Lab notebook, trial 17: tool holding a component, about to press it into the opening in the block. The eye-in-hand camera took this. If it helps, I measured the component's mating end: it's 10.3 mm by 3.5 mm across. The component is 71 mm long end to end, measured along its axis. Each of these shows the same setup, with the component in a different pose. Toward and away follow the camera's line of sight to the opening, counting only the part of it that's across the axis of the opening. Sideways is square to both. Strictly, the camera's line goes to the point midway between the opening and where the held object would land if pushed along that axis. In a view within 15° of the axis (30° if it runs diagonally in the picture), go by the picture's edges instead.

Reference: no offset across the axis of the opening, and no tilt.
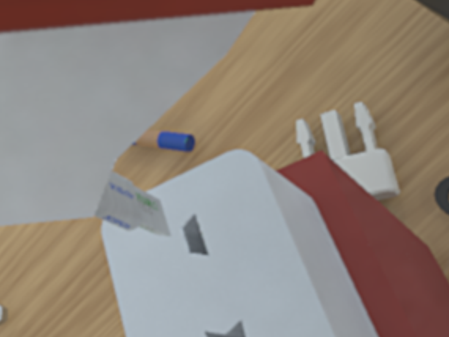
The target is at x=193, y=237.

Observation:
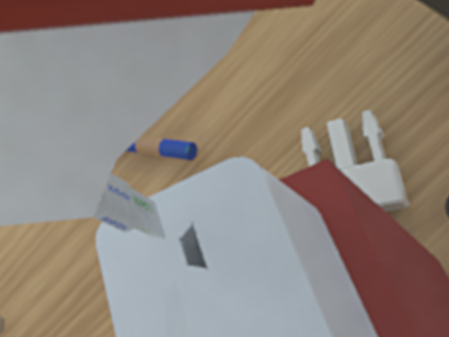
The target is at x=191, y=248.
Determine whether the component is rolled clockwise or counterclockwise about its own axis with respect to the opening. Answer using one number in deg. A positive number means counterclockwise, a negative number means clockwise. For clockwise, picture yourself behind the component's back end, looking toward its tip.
0

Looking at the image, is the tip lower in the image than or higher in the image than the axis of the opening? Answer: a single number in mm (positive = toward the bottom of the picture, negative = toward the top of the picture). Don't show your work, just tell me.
-1.7
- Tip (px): x=154, y=222

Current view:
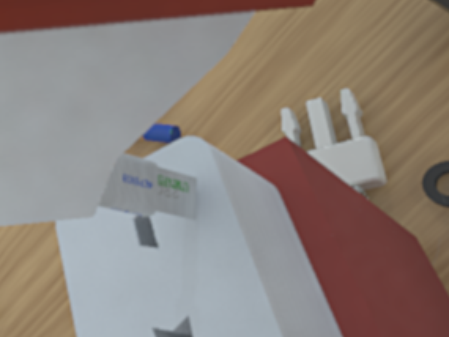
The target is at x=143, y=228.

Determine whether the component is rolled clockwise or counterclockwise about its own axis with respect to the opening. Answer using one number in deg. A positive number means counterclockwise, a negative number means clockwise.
-23

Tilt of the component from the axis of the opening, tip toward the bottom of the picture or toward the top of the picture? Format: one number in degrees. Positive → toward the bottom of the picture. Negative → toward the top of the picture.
-9

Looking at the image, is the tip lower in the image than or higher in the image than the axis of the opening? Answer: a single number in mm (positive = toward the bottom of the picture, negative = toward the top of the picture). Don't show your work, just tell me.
-11.5
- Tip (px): x=190, y=199

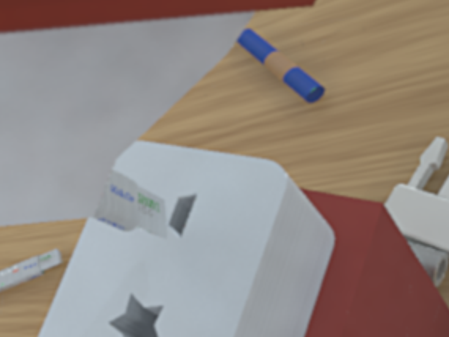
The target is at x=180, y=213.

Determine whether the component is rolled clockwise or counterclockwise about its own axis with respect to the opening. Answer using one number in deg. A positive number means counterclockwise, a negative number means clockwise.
23

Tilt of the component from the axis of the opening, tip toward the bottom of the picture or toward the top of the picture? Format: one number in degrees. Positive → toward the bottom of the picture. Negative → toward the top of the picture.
-7

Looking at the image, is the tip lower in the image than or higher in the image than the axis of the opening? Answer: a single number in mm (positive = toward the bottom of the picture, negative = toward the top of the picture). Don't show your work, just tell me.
4.8
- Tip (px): x=160, y=220

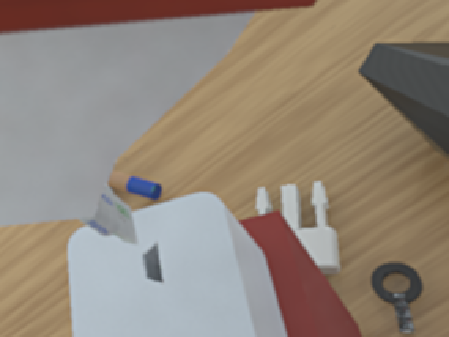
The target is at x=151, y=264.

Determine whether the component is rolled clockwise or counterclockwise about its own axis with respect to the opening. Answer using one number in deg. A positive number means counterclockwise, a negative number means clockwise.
1

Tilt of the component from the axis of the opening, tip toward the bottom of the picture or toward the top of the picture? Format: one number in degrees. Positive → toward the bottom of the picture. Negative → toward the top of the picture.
-3

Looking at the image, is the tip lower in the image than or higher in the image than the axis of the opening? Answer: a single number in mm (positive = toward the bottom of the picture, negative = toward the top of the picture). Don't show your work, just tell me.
-3.2
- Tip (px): x=128, y=228

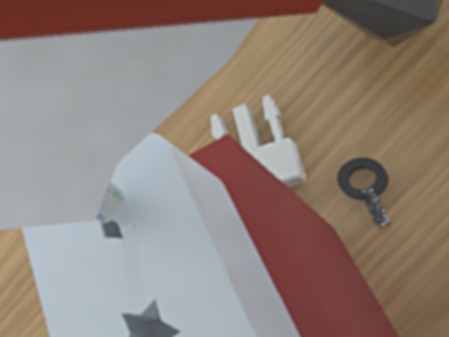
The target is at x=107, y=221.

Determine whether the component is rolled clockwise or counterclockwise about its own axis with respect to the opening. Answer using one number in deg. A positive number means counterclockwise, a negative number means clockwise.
-4

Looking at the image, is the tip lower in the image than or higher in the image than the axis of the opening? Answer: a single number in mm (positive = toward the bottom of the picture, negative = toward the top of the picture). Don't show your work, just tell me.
-4.2
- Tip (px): x=122, y=210

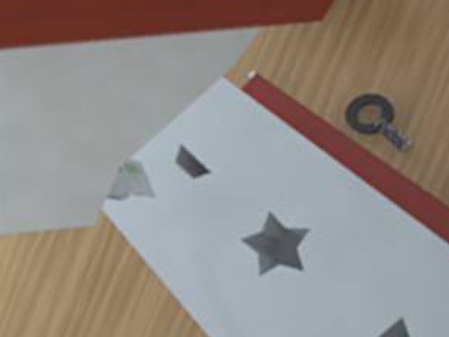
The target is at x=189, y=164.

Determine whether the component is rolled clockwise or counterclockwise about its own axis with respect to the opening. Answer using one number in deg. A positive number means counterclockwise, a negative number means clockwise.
-23

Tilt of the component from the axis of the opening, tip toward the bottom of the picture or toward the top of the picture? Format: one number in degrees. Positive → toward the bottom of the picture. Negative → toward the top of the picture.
-4

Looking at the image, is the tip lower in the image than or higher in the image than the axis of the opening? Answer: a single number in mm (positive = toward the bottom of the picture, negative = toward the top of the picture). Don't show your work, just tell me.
9.8
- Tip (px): x=143, y=182

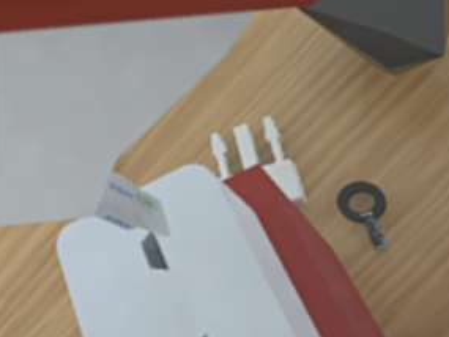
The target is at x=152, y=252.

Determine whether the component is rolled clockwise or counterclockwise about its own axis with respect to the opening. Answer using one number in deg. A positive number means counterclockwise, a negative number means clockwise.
-5

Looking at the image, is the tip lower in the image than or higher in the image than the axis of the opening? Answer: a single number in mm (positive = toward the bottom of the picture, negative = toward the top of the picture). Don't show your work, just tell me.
-8.0
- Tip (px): x=160, y=220
